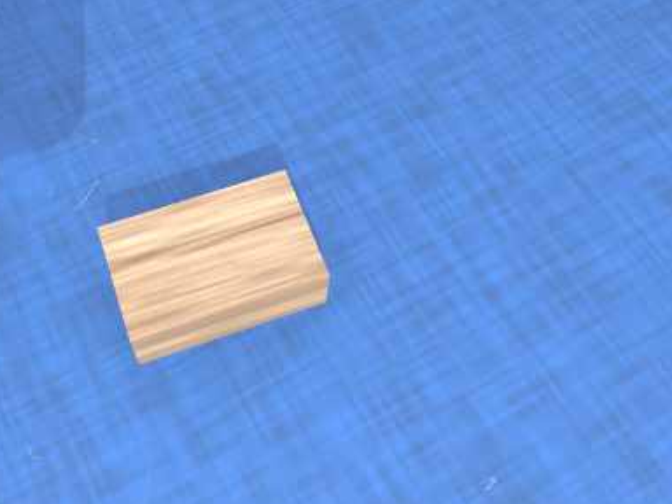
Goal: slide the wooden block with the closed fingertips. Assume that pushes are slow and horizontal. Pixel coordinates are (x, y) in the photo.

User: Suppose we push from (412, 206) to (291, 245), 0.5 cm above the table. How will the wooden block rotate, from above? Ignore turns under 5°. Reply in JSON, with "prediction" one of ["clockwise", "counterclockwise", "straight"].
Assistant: {"prediction": "straight"}
